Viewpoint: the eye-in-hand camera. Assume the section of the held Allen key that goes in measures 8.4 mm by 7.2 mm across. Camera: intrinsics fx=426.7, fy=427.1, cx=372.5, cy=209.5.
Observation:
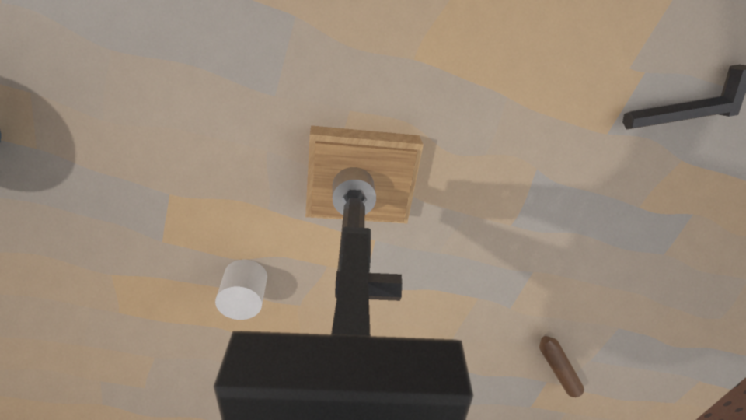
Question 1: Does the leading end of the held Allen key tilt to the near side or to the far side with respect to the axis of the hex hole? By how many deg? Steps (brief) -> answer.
If it were straight, the held Allen key would be seen about 31° from end-on
It's seen about 33° from end-on
Its back end leans 33 - 31 = 2° to the far side, so its leading end points to the near side
=> near side, 2°

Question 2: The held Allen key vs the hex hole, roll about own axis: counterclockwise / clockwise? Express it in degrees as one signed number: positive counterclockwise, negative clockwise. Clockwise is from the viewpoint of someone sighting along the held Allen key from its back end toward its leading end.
4

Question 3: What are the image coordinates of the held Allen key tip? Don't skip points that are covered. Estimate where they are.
x=354, y=205

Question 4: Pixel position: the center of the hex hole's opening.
x=354, y=198

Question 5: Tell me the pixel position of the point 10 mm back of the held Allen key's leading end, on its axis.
x=353, y=219

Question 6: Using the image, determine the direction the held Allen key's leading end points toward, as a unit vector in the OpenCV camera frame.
[0.00, -0.55, 0.83]

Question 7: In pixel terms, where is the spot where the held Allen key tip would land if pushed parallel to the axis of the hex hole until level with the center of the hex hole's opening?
x=354, y=199

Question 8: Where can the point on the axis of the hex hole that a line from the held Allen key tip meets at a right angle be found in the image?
x=354, y=205

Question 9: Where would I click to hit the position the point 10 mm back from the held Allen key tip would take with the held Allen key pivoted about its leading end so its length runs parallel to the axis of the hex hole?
x=355, y=219

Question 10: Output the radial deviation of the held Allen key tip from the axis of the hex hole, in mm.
0.1 mm
